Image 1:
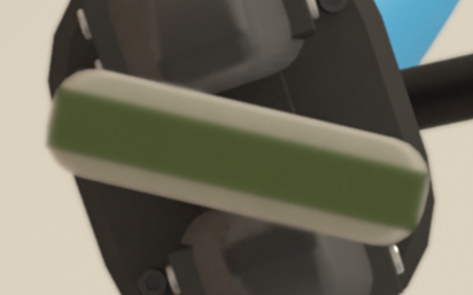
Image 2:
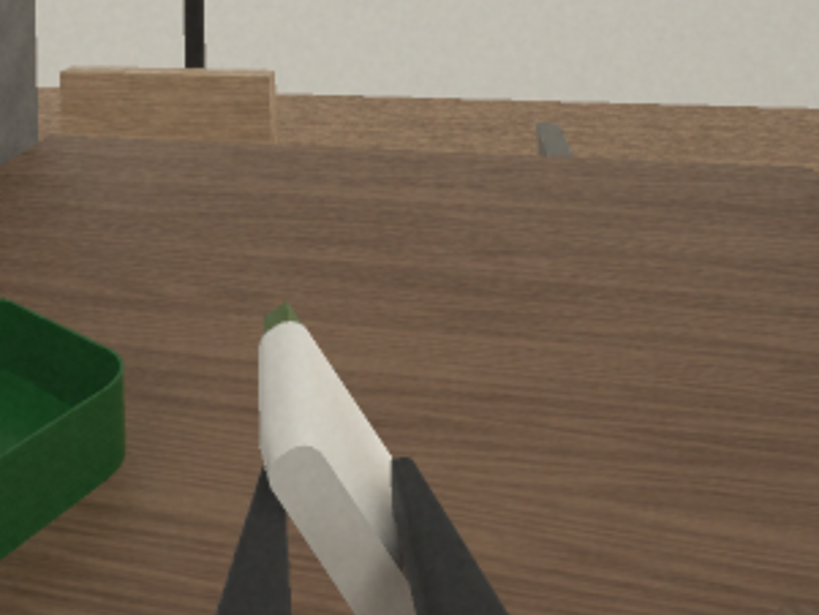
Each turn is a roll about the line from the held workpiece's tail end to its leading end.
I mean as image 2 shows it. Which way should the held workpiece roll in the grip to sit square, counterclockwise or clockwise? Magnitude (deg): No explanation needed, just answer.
Clockwise, 32°
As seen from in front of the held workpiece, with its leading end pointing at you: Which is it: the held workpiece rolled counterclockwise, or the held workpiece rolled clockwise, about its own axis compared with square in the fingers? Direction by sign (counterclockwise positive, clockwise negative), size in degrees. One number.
-32
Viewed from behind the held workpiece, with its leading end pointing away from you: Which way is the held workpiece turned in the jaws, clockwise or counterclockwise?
Counterclockwise
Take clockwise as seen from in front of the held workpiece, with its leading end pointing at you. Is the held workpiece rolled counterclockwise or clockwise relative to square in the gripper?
Clockwise
